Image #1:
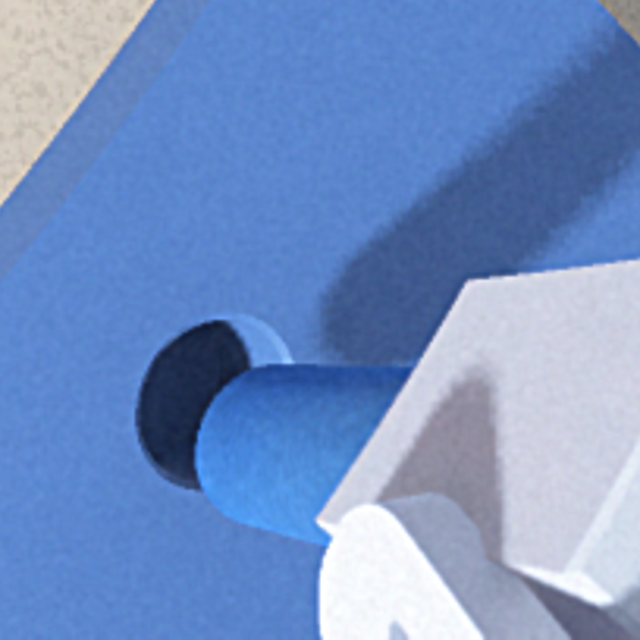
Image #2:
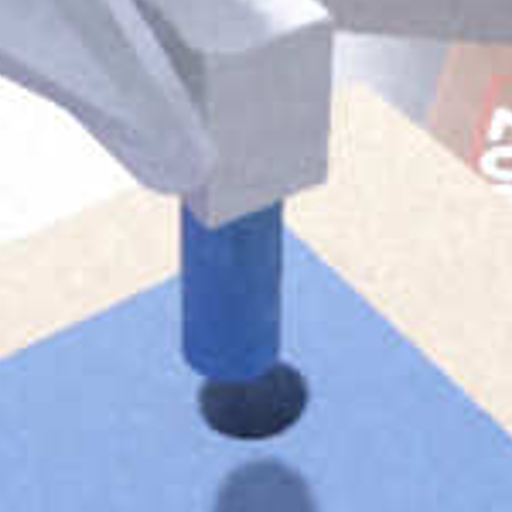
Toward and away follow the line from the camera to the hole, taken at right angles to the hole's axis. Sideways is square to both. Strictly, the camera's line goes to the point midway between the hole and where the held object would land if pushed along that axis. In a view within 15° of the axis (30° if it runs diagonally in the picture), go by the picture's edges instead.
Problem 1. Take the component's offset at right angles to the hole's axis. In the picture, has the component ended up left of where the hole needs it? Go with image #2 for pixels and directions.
Yes

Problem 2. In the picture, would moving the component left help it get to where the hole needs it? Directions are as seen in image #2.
No

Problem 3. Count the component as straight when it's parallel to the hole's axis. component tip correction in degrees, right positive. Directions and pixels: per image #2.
6
